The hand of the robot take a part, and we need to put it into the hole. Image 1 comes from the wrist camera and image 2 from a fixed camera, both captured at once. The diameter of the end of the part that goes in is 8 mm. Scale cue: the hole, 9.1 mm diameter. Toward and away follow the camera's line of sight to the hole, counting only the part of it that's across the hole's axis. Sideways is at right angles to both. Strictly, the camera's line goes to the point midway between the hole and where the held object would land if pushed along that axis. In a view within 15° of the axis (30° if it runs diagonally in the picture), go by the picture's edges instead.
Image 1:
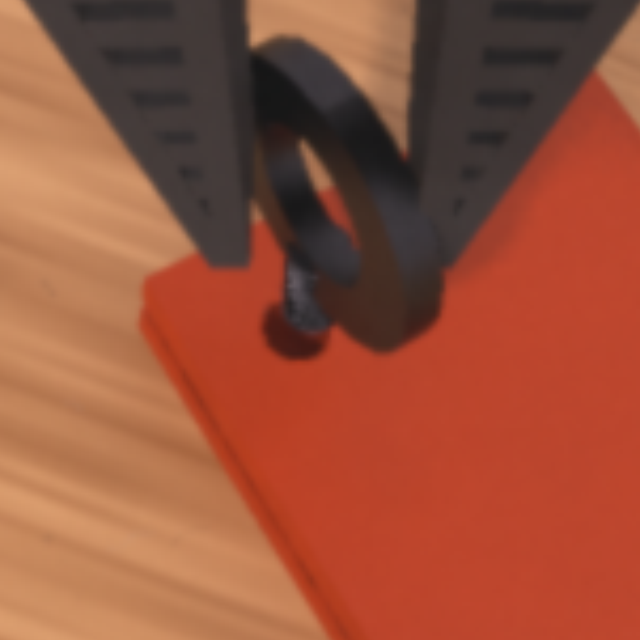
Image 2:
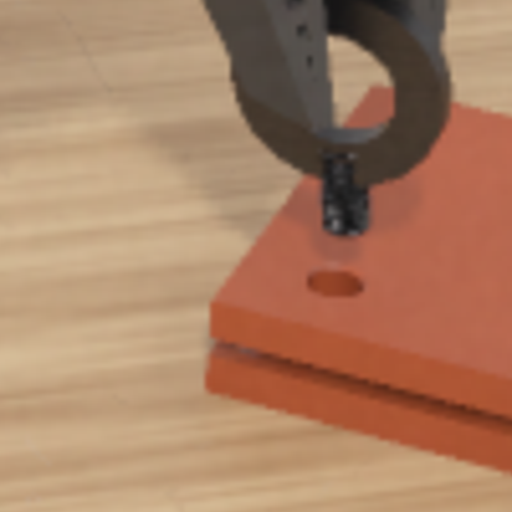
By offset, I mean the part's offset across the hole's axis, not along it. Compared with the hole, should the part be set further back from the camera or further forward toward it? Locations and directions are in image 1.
Further back
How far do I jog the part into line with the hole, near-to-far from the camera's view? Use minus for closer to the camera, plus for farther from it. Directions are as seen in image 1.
+2 mm
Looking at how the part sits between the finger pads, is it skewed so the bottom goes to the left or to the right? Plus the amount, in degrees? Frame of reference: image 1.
4.2° left
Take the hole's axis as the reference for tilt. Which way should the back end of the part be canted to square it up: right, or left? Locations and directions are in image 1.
It should be canted right.
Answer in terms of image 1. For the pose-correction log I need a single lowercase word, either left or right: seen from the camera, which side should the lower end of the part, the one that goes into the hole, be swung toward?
left
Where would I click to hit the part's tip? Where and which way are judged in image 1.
[312, 305]
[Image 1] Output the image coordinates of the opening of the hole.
[297, 327]
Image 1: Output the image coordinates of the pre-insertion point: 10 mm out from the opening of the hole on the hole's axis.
[310, 297]
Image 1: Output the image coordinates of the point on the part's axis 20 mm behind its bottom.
[324, 226]
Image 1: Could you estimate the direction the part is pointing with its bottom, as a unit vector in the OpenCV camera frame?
[-0.07, 0.38, 0.92]
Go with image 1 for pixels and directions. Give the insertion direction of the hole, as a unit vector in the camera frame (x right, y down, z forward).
[-0.18, 0.33, 0.92]
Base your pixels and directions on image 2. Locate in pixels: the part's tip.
[346, 225]
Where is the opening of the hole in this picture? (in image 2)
[334, 281]
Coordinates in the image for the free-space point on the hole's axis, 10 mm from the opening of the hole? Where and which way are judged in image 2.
[339, 228]
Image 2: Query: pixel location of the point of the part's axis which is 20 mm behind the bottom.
[342, 118]
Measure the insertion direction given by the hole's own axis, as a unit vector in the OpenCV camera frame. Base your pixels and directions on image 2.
[-0.01, 0.85, 0.53]
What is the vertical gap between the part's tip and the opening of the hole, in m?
0.011
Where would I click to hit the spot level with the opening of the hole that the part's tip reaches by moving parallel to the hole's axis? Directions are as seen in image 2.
[341, 285]
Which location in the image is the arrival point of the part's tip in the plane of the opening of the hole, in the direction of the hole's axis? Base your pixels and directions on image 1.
[297, 338]
